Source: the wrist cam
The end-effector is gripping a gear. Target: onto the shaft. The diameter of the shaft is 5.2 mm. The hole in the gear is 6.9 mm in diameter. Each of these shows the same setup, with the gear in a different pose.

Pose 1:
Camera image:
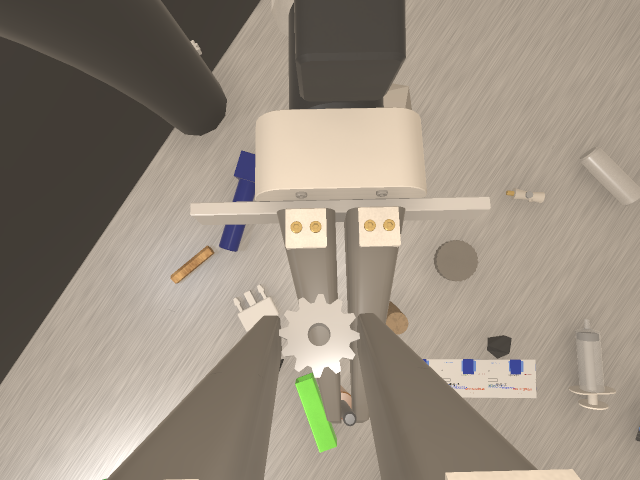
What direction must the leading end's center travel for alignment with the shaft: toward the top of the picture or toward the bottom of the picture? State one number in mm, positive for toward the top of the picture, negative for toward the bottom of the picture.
-28.1
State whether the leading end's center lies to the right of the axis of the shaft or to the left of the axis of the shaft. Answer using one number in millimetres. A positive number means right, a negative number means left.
-11.5
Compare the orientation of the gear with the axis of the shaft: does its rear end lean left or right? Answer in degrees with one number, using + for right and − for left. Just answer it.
0
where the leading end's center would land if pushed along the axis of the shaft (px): [319, 341]

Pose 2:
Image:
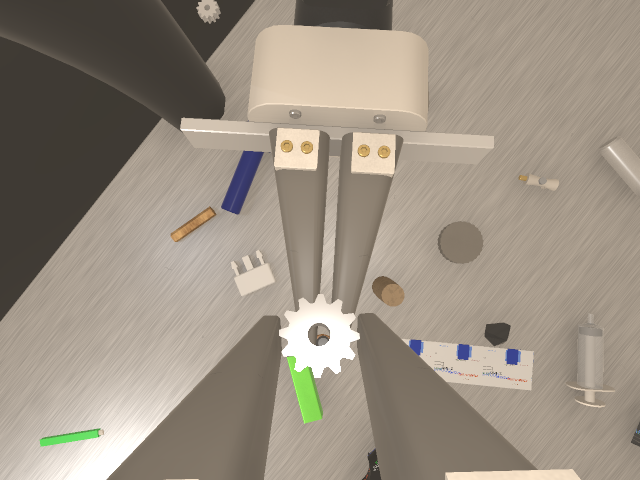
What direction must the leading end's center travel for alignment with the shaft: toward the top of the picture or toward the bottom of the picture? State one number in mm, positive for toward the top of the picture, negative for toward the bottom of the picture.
-1.4
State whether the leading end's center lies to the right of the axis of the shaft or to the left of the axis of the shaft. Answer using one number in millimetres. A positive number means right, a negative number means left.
-1.4
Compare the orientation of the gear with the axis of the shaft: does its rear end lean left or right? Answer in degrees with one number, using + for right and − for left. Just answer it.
0
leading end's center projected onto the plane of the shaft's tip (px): [319, 338]

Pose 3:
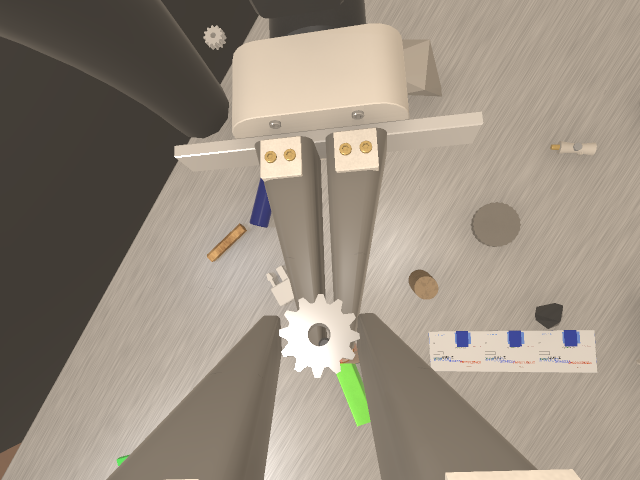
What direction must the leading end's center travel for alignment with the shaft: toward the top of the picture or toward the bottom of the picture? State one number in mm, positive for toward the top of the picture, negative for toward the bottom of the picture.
-2.0
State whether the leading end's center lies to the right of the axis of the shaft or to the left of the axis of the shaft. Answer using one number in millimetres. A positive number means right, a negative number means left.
0.2
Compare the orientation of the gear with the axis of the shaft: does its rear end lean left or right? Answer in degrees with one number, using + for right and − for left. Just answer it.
9
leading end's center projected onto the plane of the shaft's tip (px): [325, 339]

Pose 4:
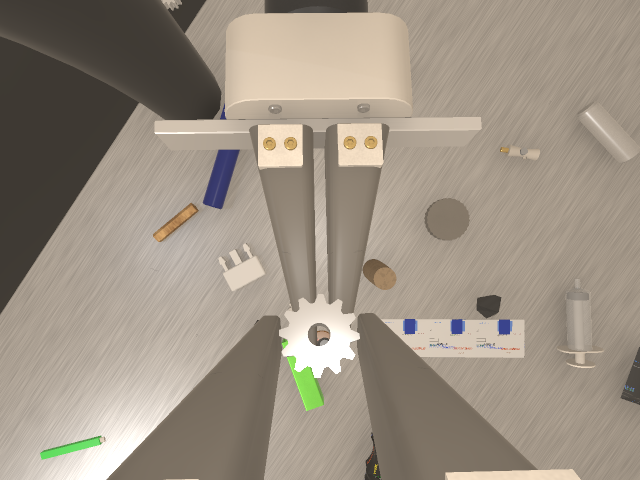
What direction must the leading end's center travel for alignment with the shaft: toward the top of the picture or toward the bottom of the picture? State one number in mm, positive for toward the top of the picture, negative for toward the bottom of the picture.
-2.7
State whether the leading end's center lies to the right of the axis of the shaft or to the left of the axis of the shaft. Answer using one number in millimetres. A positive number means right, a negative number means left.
-2.2
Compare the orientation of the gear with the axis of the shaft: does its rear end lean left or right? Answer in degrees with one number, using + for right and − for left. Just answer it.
-1
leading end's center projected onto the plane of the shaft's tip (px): [318, 337]

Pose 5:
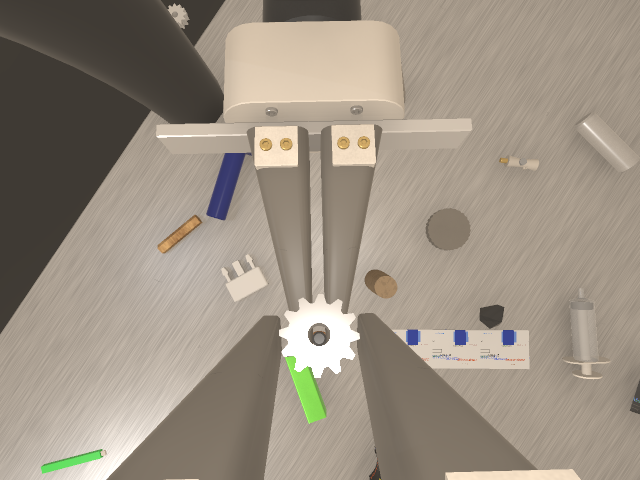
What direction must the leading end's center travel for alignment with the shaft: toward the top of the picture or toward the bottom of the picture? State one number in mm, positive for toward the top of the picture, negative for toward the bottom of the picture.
0.0
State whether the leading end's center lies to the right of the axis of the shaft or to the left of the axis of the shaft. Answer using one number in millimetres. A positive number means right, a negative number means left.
0.0
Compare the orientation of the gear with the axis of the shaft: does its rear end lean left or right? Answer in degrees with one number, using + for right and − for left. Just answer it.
0
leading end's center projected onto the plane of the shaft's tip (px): [319, 338]

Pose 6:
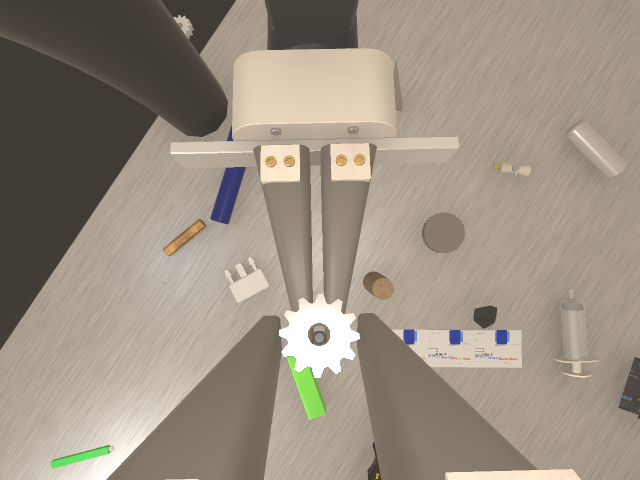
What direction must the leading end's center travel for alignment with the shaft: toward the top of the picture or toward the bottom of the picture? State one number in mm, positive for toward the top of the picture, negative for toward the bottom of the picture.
1.2
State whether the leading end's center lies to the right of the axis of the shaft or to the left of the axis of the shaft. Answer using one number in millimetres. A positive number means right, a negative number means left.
0.0
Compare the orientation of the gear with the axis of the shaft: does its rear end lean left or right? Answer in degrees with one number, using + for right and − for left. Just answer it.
0
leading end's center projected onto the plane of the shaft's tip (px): [319, 340]

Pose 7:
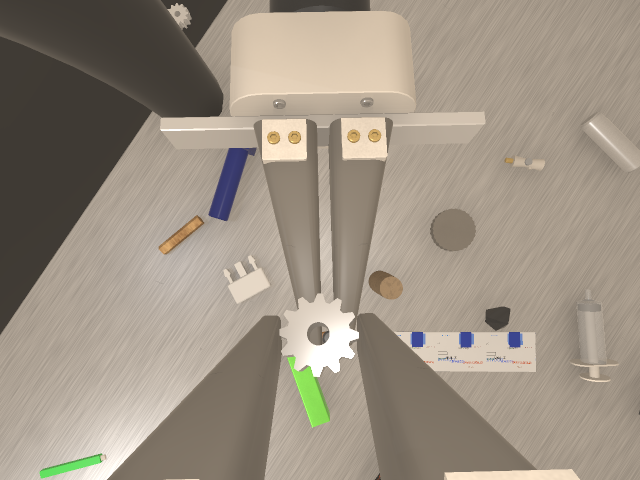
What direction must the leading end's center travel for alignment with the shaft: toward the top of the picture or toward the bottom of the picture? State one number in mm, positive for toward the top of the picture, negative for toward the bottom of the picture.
0.0
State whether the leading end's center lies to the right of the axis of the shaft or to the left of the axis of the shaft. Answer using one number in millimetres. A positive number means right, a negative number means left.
-3.2
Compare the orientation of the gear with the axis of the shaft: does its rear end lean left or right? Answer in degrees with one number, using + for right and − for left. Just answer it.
-4
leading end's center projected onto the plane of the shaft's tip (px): [320, 338]

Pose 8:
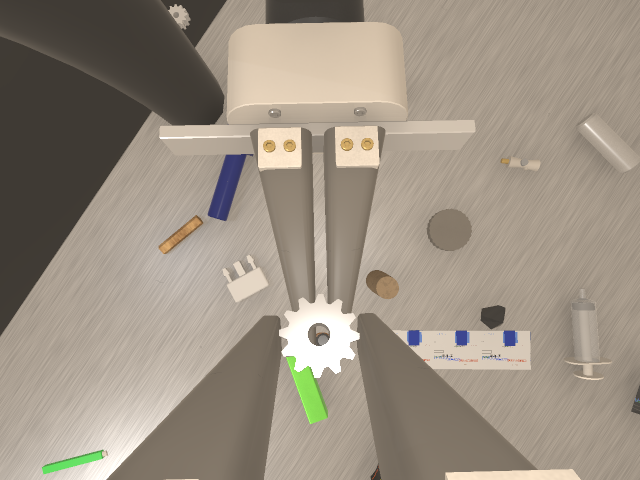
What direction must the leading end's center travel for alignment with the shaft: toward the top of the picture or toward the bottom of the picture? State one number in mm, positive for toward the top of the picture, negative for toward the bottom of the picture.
-0.6
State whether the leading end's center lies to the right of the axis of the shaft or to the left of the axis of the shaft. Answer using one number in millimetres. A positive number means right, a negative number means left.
-1.4
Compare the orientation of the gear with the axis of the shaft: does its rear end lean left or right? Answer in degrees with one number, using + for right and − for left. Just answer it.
0
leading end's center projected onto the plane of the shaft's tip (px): [319, 338]
